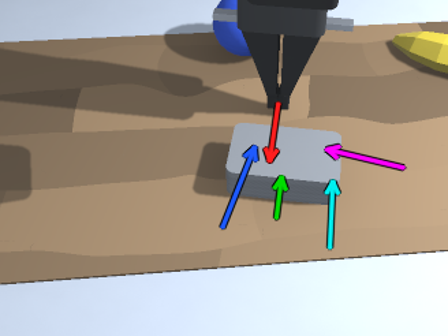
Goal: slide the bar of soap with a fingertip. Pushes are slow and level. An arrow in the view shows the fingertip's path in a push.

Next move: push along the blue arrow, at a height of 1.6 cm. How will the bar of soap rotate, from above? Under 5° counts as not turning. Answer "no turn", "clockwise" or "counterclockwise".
clockwise
